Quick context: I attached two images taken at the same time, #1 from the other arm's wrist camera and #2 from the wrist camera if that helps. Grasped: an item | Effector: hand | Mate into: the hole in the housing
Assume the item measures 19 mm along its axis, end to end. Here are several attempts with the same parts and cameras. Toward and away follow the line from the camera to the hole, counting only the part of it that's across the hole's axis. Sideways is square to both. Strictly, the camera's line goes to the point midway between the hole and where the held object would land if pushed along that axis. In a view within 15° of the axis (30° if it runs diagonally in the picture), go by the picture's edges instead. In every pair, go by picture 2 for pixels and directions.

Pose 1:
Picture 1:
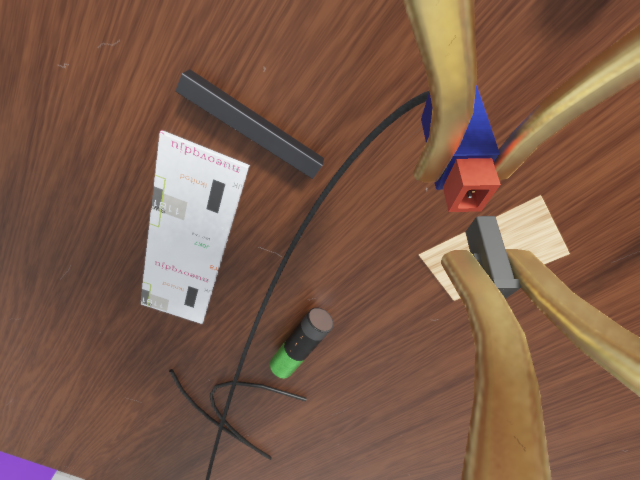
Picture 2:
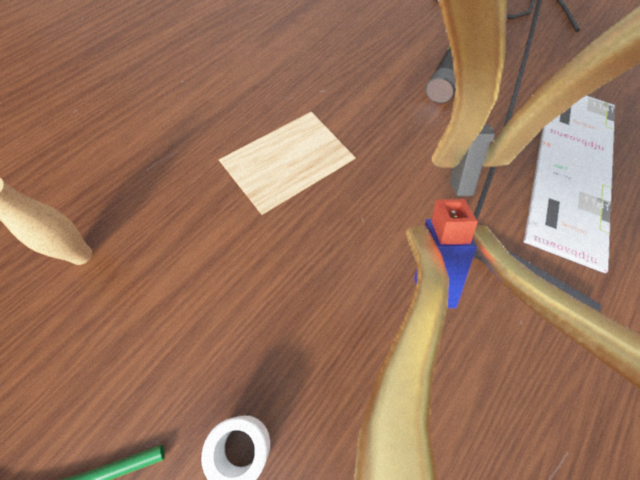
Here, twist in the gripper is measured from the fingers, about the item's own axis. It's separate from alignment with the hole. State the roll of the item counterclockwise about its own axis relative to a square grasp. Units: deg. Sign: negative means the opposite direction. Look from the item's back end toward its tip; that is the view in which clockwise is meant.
0
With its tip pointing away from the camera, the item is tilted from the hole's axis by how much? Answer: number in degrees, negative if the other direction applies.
0
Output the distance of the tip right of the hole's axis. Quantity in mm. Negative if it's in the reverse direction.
0.0
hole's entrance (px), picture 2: (455, 210)

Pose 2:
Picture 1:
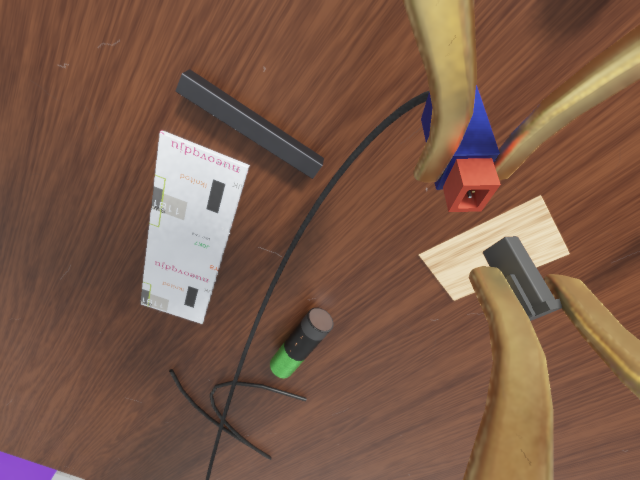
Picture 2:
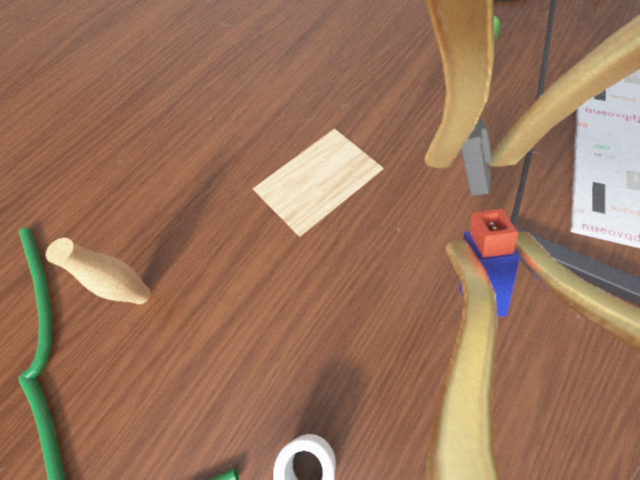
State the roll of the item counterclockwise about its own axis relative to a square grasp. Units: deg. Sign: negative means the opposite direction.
-23
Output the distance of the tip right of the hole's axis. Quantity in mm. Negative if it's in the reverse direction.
-4.8
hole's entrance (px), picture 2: (493, 222)

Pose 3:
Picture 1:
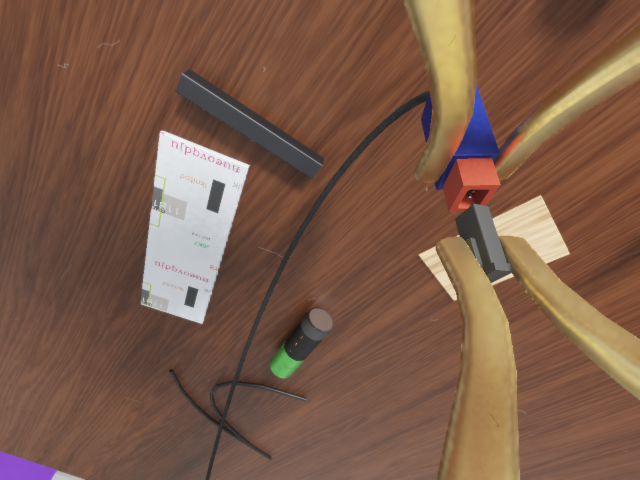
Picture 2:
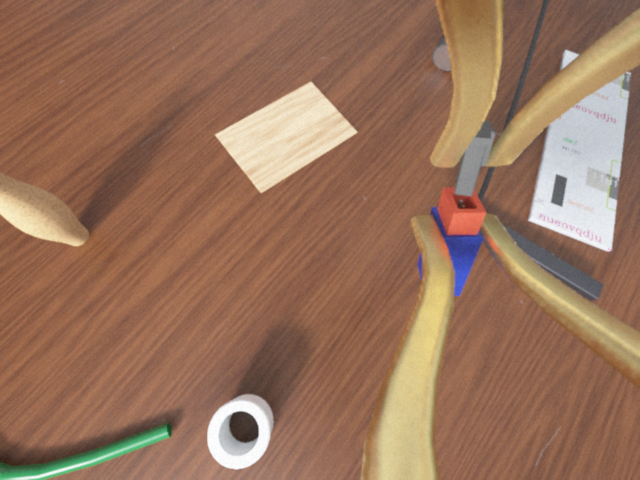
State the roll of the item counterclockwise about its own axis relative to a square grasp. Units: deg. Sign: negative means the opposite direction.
-18
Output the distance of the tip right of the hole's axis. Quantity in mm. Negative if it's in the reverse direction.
-1.1
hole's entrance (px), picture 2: (463, 199)

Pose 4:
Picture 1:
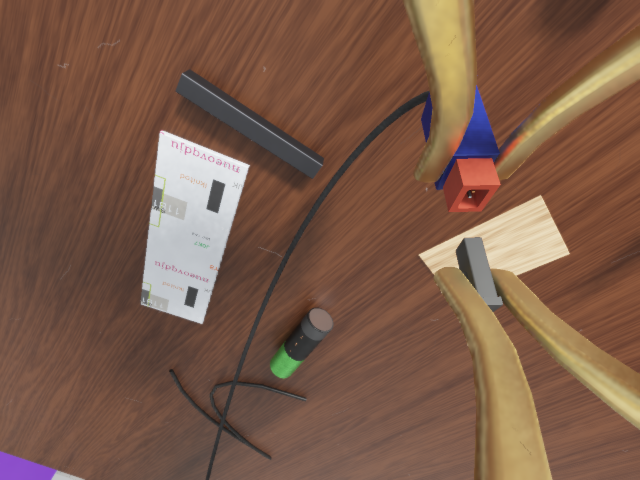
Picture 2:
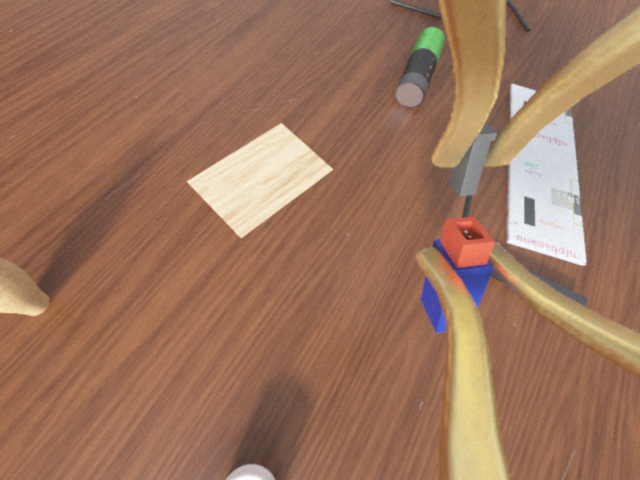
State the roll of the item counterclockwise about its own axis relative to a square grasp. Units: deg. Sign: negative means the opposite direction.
10
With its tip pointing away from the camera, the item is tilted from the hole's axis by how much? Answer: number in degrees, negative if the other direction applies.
0
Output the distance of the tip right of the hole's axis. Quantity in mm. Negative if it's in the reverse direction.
-5.2
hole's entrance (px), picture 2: (469, 230)
